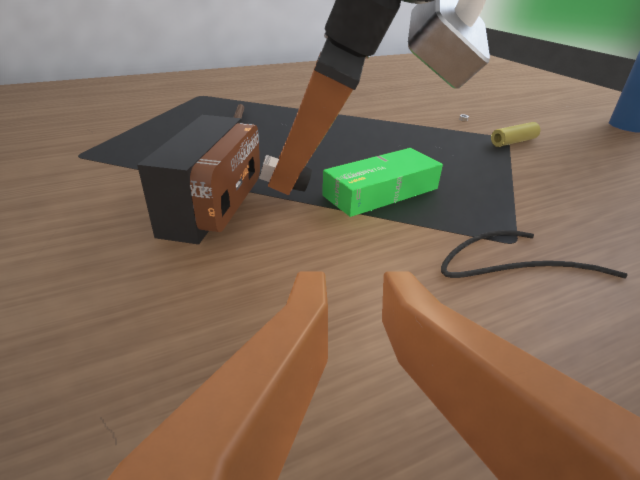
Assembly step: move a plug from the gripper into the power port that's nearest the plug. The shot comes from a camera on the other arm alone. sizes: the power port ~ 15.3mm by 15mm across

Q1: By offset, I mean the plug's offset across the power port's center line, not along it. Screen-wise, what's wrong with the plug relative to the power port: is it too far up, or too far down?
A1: It's too far up on the screen.
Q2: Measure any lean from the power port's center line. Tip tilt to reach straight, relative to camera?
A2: 16° away from the camera.
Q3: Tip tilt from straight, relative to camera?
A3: 16° toward the camera.
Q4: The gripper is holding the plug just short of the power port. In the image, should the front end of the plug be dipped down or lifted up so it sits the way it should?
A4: down
